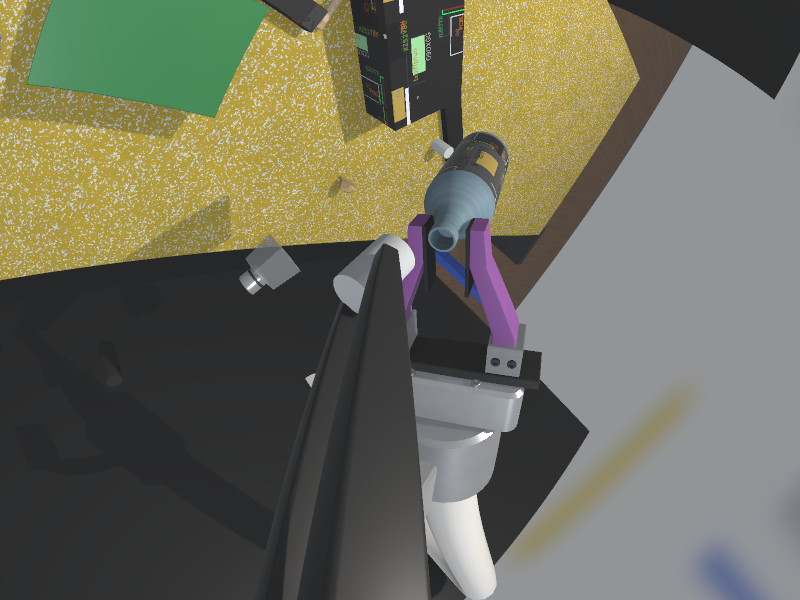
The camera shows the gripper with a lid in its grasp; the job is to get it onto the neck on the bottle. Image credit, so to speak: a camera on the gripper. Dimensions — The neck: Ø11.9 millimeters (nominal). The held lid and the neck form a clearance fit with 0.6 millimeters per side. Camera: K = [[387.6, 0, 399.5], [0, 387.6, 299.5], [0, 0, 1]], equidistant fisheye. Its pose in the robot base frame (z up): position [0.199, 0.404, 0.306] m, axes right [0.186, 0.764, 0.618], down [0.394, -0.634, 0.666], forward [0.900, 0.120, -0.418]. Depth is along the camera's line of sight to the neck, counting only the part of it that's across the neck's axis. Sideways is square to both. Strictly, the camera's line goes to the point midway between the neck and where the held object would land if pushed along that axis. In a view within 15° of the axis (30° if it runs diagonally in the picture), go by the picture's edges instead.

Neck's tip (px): (441, 239)
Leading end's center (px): (395, 253)
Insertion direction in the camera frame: [0.33, -0.62, 0.71]
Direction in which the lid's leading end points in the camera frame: [0.56, -0.62, 0.55]
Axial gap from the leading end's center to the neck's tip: 20.9 mm
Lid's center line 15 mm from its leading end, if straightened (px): (380, 276)
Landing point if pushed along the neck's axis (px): (413, 226)
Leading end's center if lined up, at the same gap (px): (427, 268)
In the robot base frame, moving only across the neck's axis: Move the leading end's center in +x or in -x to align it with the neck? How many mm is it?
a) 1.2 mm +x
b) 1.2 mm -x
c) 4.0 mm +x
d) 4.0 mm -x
c
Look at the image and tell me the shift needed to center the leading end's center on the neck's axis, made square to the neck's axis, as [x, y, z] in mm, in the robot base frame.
[4.0, 5.1, 11.0]
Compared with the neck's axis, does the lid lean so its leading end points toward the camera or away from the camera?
Toward
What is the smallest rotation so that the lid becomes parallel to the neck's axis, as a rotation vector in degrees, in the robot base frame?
[-13, 2, -9]
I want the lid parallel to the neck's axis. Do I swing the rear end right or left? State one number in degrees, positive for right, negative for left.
11
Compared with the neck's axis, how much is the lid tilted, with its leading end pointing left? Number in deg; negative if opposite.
-11
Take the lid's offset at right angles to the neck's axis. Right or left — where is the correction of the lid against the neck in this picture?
Right
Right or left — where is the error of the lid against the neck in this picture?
Left
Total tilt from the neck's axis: 16 deg
